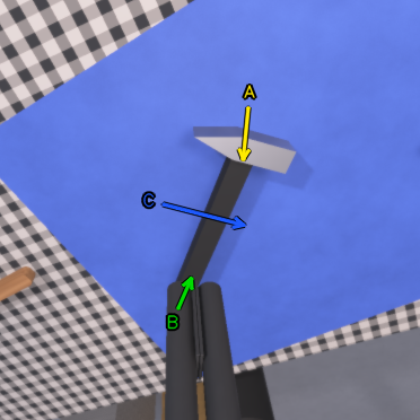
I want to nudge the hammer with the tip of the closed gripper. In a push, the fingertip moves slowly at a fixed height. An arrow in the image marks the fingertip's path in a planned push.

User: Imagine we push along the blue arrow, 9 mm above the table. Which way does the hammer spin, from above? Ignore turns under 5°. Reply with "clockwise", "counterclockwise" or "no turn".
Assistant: counterclockwise

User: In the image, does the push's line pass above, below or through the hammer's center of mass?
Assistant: Below it

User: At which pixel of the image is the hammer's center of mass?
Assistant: (244, 158)

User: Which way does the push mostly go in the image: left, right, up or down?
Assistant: right

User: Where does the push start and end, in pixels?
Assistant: From (163, 204) to (243, 225)
